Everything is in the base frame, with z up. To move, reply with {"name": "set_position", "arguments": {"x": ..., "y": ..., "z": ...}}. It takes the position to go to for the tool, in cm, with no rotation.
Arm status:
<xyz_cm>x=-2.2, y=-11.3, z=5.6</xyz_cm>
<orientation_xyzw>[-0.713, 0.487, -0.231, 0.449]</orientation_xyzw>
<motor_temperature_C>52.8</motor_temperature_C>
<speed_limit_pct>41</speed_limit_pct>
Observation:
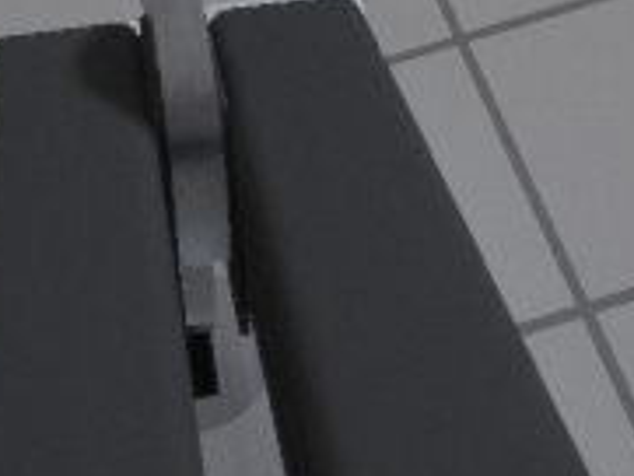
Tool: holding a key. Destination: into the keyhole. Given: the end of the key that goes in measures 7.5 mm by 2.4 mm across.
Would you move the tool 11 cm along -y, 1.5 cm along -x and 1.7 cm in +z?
{"name": "set_position", "arguments": {"x": -3.7, "y": -22.3, "z": 7.3}}
